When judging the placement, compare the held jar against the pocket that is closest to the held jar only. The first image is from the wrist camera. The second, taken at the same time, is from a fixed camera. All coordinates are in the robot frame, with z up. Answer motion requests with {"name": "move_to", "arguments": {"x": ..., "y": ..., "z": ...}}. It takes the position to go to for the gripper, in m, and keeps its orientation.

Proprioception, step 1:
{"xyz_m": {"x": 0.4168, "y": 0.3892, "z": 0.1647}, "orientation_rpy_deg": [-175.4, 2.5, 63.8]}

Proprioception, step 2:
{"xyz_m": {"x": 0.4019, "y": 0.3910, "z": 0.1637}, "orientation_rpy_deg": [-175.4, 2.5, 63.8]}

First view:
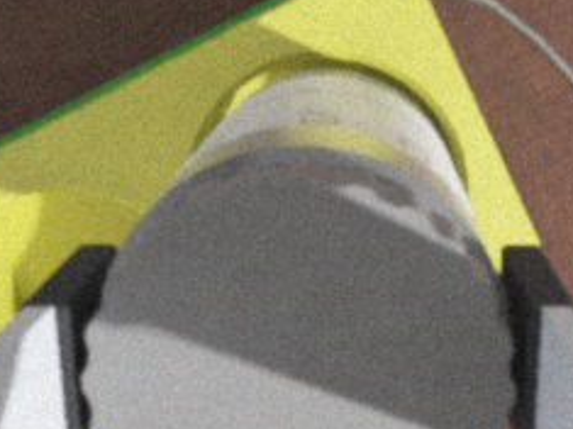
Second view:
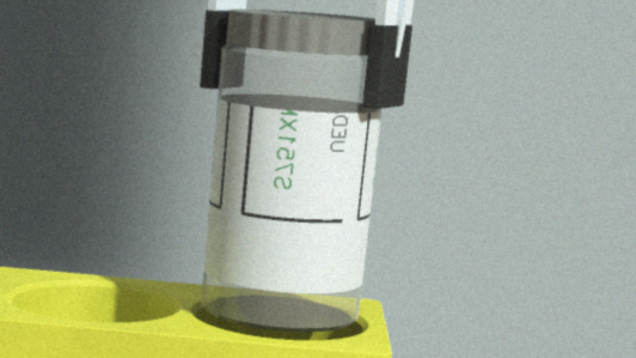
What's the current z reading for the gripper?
0.1637
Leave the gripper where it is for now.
{"name": "move_to", "arguments": {"x": 0.4019, "y": 0.3910, "z": 0.1637}}
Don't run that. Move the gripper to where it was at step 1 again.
{"name": "move_to", "arguments": {"x": 0.4168, "y": 0.3892, "z": 0.1647}}
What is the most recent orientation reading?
[-175.4, 2.5, 63.8]
